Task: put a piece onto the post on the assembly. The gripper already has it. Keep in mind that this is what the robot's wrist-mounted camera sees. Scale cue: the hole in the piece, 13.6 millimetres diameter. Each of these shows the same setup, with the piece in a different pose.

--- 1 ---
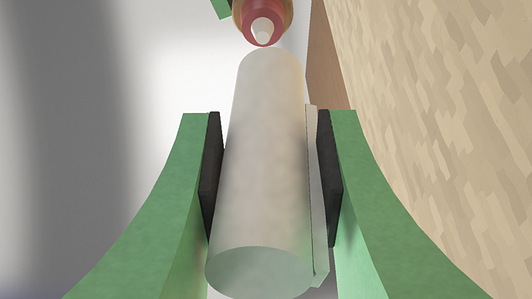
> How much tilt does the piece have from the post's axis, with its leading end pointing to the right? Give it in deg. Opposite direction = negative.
+3

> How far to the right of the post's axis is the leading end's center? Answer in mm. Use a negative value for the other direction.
+1.9

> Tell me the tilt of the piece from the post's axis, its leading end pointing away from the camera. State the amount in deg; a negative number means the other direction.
0

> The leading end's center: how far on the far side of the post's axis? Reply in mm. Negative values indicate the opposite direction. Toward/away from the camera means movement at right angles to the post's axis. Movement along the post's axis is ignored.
+0.1

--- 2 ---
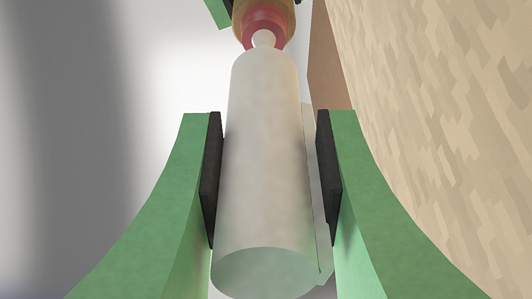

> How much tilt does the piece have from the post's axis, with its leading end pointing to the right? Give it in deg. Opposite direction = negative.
0

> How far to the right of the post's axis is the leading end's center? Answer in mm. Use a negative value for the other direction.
0.0

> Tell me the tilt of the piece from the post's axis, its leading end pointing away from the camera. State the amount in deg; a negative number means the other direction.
0

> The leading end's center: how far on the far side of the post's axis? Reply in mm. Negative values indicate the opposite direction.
0.0

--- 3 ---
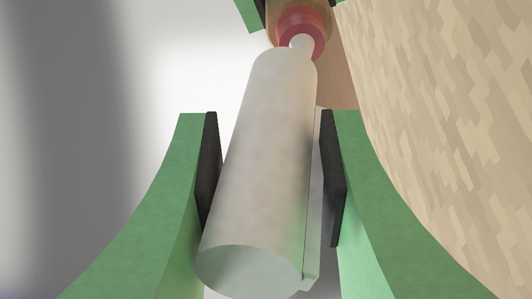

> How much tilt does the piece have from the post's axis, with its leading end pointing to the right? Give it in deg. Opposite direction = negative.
+8

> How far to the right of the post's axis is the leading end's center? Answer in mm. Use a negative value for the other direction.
-5.1

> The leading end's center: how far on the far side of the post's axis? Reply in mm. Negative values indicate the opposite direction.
+0.9

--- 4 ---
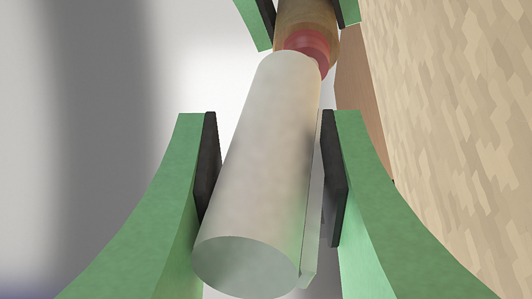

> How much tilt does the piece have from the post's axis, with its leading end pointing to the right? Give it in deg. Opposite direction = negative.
+5

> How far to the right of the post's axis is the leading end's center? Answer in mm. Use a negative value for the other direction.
-4.4

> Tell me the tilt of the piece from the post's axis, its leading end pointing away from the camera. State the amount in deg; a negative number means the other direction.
+1

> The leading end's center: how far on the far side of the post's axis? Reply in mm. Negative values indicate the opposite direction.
-2.1
